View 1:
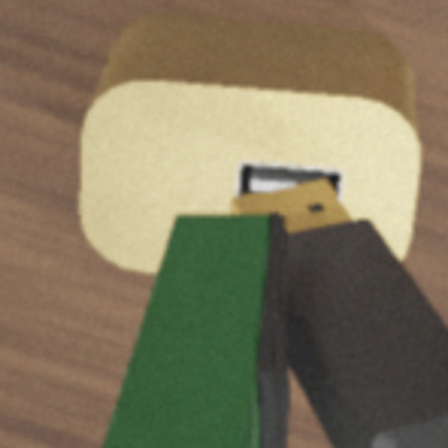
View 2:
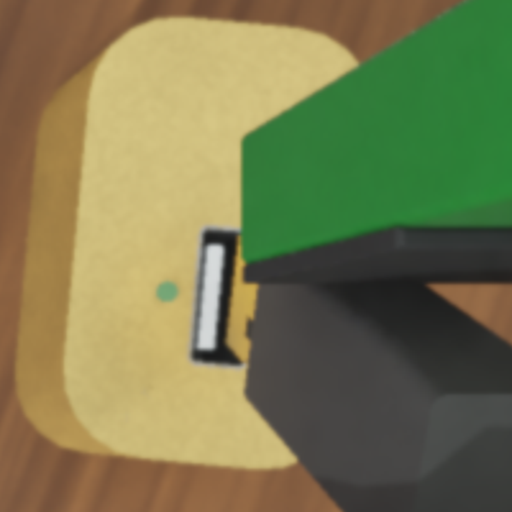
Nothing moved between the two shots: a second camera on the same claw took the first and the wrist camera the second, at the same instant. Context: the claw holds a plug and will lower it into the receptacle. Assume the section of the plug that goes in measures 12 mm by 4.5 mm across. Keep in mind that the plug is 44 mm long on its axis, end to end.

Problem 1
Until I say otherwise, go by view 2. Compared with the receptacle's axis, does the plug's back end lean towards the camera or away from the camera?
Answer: towards

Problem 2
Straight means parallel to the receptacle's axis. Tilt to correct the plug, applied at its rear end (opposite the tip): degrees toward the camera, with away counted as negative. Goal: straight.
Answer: -7°

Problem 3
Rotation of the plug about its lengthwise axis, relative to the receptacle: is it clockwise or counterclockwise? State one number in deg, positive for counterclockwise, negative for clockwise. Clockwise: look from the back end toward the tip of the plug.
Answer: 5

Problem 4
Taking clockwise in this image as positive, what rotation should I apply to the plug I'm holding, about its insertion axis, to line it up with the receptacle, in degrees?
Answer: +5°

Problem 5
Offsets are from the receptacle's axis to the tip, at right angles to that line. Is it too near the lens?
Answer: No

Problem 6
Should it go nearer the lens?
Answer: Yes

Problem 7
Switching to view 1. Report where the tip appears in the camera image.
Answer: (278, 203)

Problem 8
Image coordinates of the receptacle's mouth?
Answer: (289, 185)

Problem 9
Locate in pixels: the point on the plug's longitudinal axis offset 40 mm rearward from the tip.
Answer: (411, 419)

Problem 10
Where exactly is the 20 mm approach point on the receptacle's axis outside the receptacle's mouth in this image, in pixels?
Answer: (282, 276)

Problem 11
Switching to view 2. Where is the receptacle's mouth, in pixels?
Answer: (223, 297)

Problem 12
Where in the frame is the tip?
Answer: (259, 280)

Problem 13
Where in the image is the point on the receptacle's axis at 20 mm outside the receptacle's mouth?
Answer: (309, 279)

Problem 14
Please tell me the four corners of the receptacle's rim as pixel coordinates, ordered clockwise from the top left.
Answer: (202, 227), (256, 232), (243, 366), (190, 361)

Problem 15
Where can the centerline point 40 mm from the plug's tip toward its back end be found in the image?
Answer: (446, 452)

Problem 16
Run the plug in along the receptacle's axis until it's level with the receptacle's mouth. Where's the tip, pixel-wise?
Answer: (234, 286)

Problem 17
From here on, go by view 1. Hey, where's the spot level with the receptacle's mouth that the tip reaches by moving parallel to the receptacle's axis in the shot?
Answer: (281, 177)
